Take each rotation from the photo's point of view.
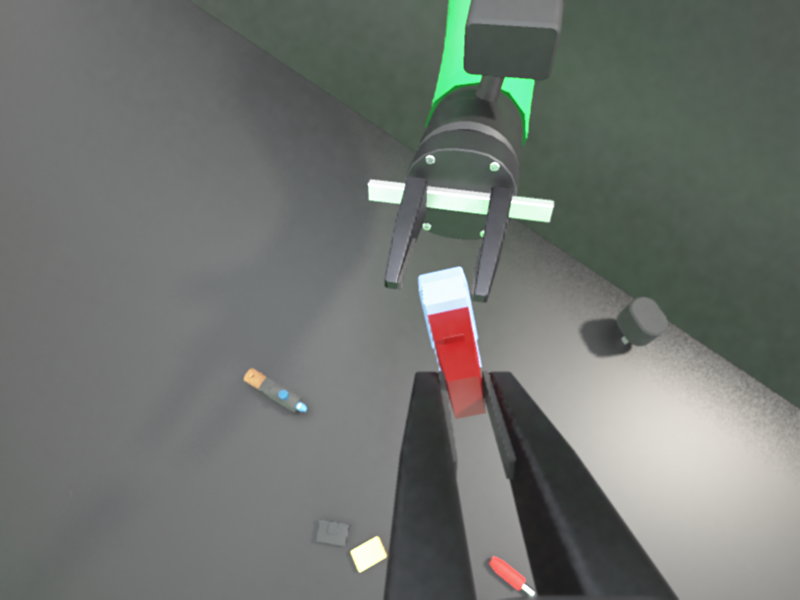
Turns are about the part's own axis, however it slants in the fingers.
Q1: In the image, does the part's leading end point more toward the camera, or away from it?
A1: Away

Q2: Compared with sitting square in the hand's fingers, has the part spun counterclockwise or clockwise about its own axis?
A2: Counterclockwise
